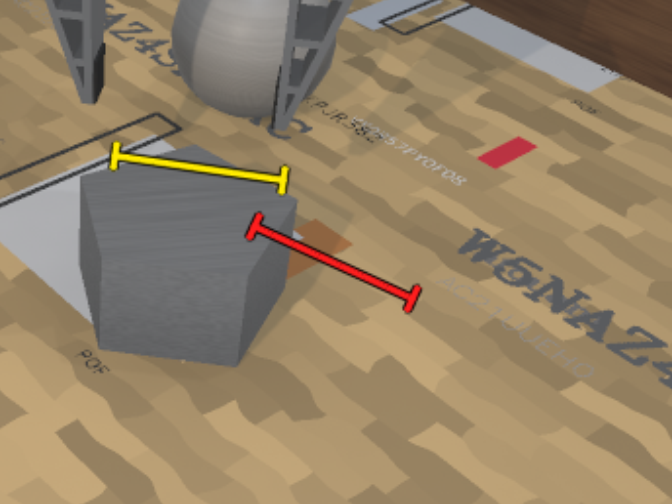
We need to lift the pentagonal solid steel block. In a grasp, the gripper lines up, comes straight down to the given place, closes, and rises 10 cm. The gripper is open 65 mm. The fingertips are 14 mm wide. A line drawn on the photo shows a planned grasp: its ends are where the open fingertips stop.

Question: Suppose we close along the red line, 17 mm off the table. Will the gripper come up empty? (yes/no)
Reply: yes
